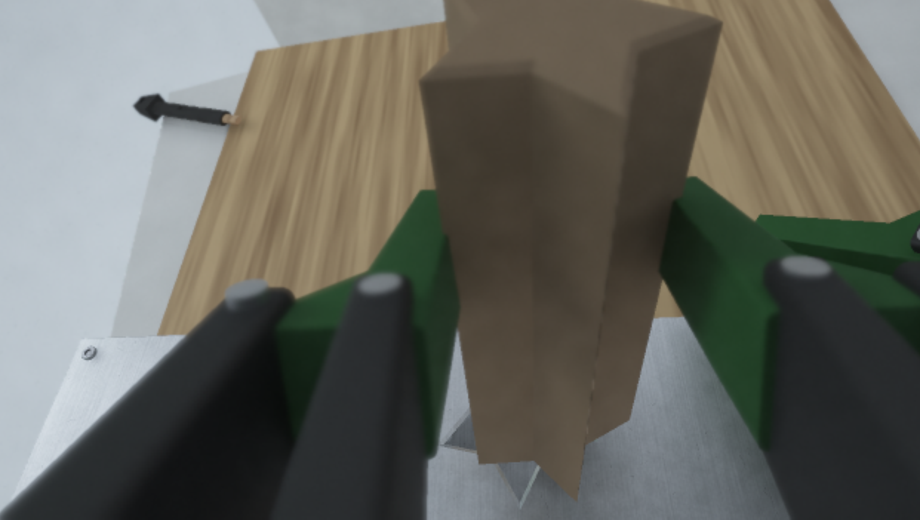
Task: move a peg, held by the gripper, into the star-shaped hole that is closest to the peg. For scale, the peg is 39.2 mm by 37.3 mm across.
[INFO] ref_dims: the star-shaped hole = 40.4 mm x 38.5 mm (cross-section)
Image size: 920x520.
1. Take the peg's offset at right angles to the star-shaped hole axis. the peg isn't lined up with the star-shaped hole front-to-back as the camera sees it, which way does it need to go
back, away from the camera
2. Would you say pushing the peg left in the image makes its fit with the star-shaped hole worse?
No
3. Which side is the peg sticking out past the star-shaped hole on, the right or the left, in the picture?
right
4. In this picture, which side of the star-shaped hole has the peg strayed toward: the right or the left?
It has strayed toward the right.
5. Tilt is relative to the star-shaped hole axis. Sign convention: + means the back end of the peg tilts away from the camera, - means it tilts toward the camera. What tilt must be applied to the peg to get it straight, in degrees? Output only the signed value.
-8.8
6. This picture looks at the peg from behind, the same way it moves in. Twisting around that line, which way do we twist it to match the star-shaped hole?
Clockwise.
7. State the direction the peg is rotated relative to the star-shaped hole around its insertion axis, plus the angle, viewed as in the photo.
counterclockwise, 14.9°
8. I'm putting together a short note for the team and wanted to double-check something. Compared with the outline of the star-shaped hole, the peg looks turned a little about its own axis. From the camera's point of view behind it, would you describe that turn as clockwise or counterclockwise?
Counterclockwise
